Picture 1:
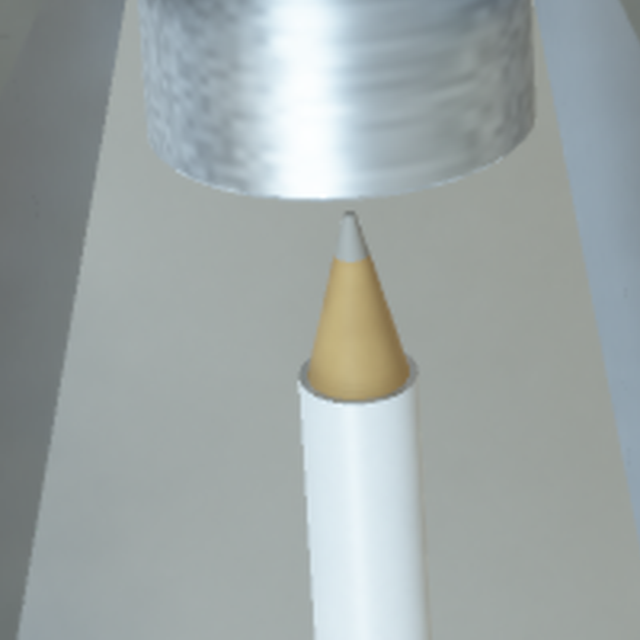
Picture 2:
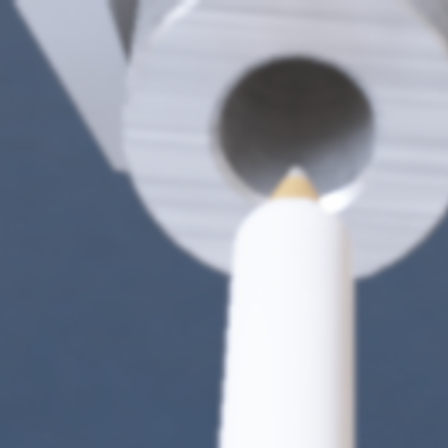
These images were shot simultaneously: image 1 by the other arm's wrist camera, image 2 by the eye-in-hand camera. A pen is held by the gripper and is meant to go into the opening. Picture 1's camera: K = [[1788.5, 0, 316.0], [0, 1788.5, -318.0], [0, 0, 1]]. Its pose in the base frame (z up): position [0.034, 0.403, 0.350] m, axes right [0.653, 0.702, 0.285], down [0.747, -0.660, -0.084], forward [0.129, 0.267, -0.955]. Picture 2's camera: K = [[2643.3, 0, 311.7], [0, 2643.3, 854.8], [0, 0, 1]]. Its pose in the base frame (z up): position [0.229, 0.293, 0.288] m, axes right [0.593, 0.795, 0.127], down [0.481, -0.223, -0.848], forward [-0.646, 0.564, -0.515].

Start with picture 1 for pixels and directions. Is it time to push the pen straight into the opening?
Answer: Yes. It's lined up and straight, so push it straight in.
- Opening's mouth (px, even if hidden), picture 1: (341, 121)
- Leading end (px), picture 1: (349, 213)
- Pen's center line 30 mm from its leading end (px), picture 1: (372, 616)
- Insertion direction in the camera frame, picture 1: [-0.05, -0.99, -0.13]
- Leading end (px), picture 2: (297, 172)
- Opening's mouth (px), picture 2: (297, 135)
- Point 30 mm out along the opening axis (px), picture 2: (288, 348)
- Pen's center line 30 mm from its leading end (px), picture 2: (289, 395)
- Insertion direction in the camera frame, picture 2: [0.02, -0.68, 0.74]
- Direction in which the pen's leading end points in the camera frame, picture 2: [0.01, -0.68, 0.74]
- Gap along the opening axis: 6 mm
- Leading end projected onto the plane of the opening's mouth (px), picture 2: (298, 131)
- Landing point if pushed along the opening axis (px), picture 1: (344, 123)
